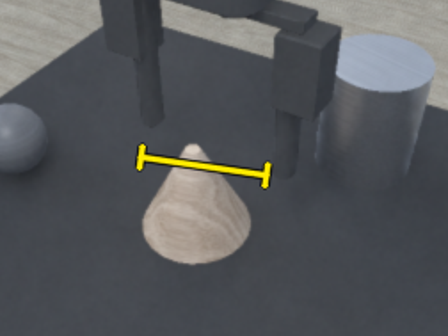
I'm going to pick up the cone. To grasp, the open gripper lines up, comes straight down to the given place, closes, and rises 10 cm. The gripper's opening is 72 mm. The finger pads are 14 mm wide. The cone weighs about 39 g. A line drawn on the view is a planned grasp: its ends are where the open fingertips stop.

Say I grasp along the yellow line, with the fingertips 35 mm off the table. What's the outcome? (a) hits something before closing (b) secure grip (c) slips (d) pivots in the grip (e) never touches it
c
